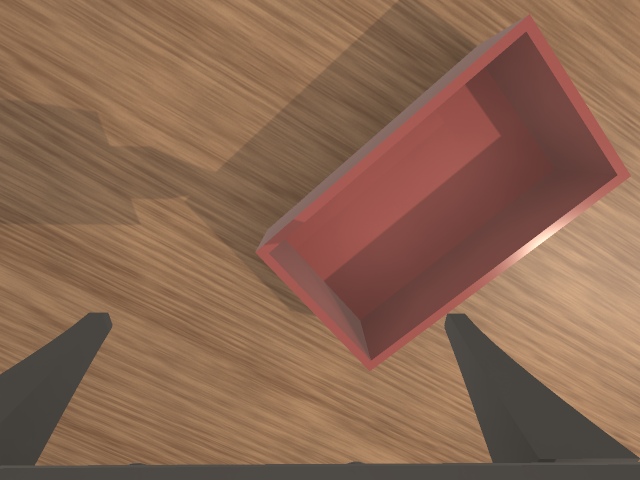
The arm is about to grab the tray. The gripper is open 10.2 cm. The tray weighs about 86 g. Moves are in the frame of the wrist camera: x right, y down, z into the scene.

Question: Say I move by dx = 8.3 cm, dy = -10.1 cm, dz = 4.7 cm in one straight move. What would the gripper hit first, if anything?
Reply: The tray
